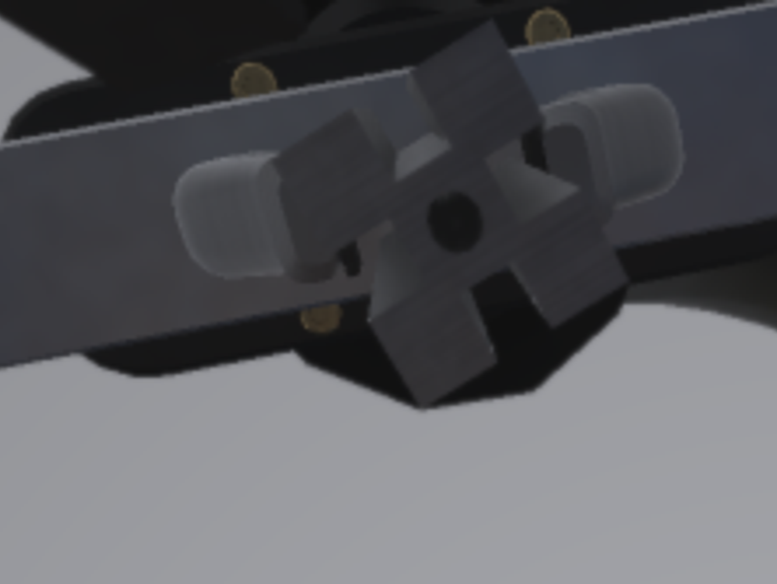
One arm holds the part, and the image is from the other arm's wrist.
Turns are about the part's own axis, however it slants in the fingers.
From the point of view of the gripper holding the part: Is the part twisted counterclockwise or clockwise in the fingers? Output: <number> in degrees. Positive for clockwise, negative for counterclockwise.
+18.2
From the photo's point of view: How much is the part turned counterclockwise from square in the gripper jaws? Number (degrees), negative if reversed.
+18.2
